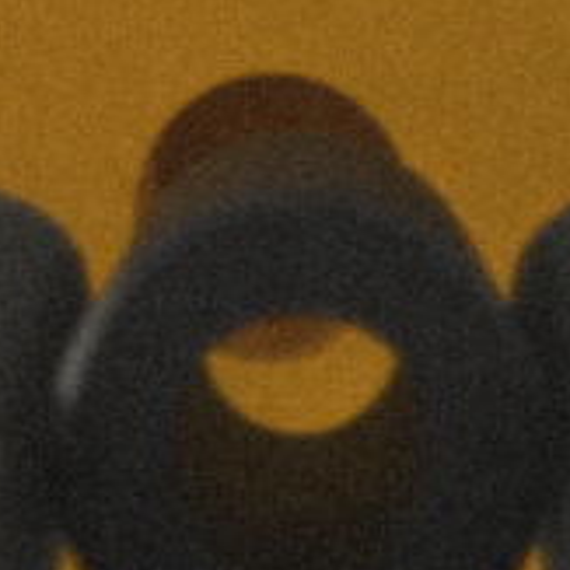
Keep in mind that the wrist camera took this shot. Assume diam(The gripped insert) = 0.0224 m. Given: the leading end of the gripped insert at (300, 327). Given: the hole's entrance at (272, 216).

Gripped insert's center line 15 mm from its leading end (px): (300, 392)
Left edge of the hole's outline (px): (132, 216)
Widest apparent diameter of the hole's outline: 290 px
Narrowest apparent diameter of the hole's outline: 278 px
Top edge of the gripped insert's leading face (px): (300, 131)
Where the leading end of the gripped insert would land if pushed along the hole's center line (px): (300, 218)
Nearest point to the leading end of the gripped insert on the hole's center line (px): (261, 324)
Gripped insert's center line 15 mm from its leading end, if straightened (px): (300, 392)
